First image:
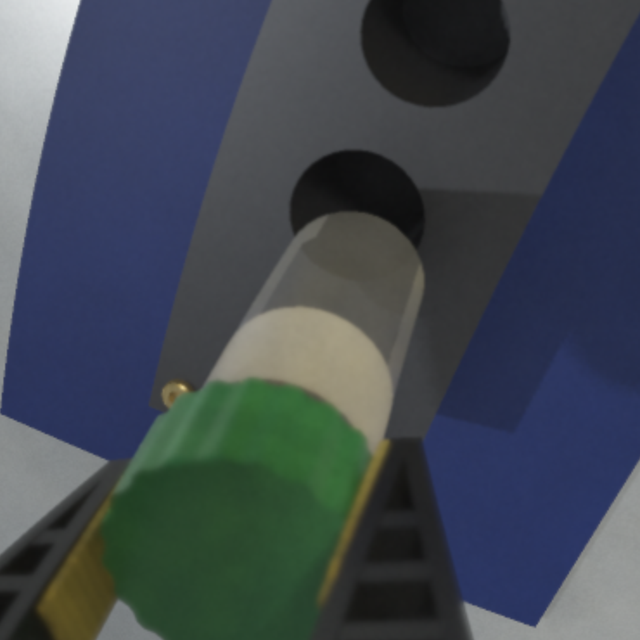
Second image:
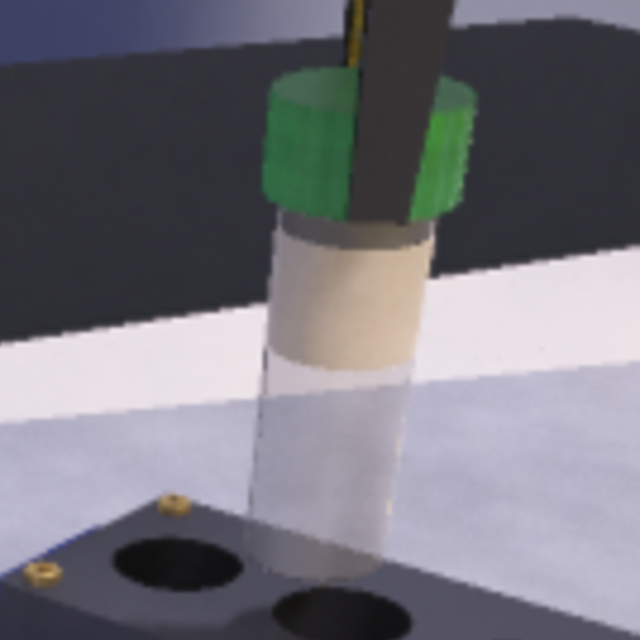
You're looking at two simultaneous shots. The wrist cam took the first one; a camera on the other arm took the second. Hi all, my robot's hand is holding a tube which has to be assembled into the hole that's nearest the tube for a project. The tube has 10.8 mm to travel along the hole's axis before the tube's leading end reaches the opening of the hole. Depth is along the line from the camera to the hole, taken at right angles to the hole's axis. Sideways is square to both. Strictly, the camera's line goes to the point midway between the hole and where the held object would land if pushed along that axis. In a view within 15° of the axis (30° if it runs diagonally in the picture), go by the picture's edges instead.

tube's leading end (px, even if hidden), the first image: (353, 277)
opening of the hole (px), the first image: (356, 216)
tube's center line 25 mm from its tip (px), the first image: (319, 354)
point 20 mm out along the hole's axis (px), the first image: (323, 266)
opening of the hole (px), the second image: (342, 616)
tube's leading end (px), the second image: (312, 554)
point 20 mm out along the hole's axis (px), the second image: (358, 498)
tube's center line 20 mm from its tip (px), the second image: (328, 434)
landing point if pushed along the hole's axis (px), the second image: (305, 616)
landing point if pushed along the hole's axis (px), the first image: (369, 250)
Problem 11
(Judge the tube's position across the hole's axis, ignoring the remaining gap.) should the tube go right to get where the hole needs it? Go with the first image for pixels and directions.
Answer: no
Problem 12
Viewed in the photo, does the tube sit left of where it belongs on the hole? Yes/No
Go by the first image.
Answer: No
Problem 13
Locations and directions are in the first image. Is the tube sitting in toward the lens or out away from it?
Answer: out
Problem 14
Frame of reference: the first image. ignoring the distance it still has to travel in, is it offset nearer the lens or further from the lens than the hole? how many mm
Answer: further from the lens, 3.8 mm
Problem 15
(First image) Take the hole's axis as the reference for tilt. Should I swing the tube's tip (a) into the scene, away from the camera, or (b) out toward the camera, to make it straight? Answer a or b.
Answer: b
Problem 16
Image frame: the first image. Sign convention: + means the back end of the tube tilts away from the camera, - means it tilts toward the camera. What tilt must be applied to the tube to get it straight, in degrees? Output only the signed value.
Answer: +2
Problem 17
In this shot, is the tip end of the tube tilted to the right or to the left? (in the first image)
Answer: It's tilted to the left.
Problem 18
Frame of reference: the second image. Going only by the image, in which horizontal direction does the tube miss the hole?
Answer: Leftward
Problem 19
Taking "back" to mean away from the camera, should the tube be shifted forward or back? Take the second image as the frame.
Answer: back
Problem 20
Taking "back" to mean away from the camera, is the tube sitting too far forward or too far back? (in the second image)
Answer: too far forward
